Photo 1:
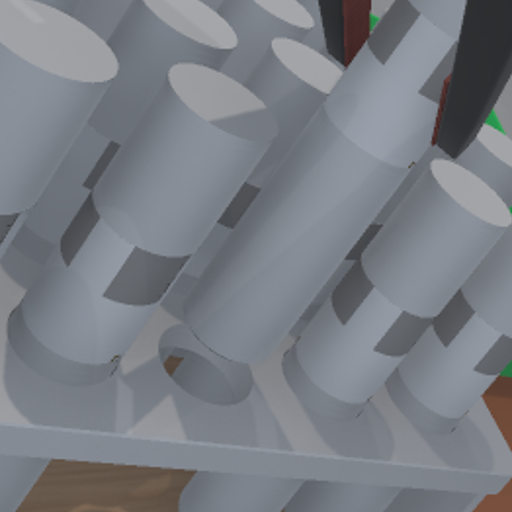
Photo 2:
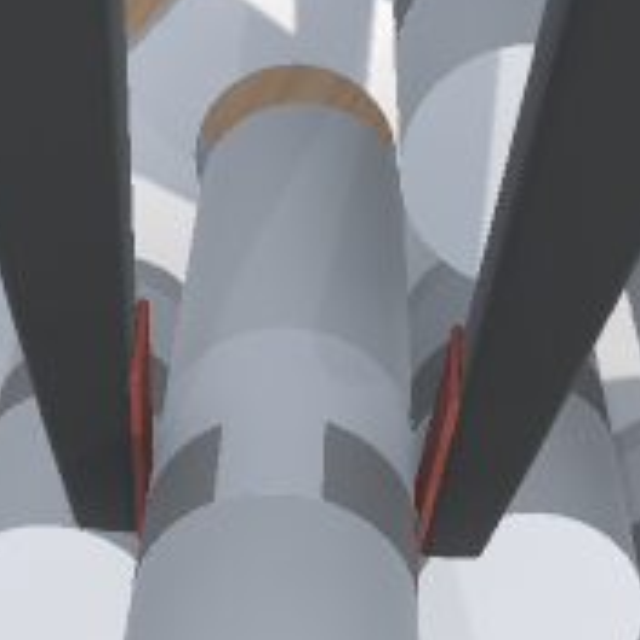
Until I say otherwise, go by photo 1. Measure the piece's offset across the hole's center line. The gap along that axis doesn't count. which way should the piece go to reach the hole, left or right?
right
